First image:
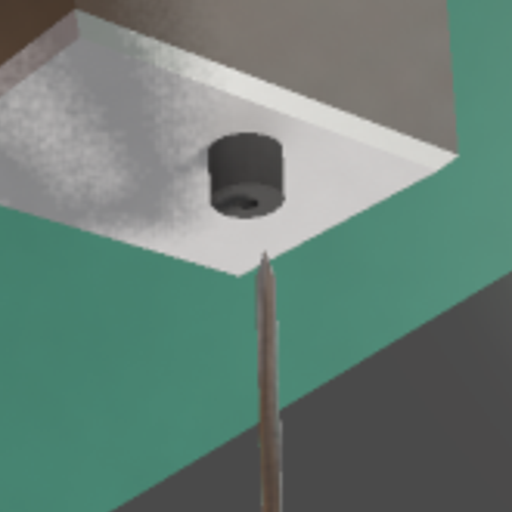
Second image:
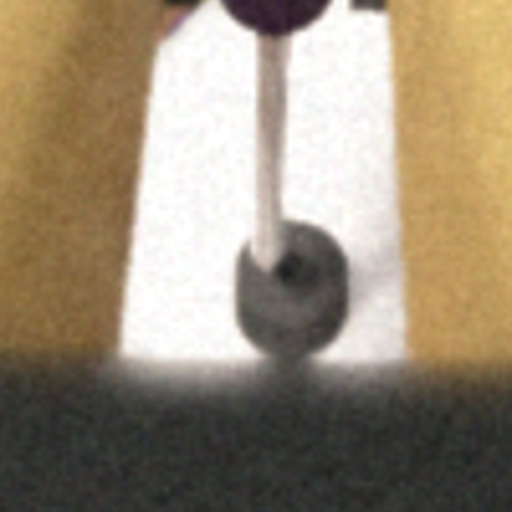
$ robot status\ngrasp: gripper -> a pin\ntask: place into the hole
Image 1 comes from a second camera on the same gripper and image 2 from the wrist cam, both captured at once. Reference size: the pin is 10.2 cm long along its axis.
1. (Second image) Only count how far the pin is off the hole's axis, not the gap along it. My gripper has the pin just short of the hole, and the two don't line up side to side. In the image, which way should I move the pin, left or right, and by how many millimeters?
Right, 2 mm
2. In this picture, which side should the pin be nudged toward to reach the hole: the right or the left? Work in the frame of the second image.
It should be nudged toward the right.
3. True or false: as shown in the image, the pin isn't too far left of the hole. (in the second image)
False
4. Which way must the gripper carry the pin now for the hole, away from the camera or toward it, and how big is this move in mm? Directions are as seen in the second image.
Away from the camera, 4 mm.
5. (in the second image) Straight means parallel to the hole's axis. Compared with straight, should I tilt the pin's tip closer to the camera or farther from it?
Closer to the camera.
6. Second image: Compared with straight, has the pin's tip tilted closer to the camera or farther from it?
Farther from the camera.
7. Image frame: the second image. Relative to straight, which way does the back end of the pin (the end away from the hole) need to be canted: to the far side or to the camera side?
Far side
